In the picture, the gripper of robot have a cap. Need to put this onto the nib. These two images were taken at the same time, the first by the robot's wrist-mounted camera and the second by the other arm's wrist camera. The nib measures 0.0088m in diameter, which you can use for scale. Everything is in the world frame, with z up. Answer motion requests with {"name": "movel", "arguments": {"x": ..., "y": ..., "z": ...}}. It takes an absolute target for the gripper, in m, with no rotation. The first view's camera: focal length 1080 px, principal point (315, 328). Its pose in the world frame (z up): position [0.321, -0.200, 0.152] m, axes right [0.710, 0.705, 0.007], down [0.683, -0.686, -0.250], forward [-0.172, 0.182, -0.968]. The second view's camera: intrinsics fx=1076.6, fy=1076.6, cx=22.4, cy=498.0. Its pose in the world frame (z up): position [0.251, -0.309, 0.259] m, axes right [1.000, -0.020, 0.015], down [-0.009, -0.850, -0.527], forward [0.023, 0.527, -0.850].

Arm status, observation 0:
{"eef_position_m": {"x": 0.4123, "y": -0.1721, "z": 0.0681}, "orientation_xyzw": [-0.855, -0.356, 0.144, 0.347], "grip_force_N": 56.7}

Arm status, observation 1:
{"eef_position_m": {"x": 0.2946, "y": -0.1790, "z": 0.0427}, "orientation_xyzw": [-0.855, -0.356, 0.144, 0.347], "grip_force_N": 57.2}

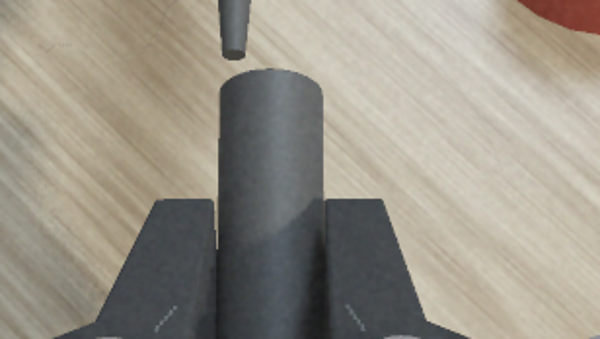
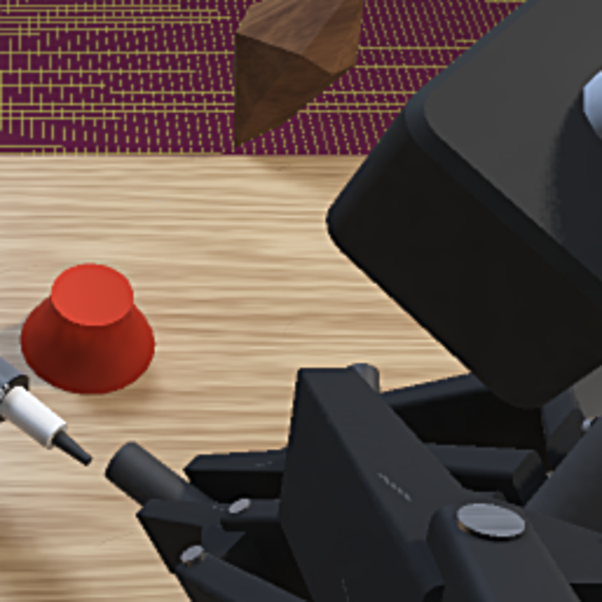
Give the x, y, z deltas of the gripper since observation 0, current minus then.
{"x": -0.1177, "y": -0.0069, "z": -0.0254}

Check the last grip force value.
57.2 N
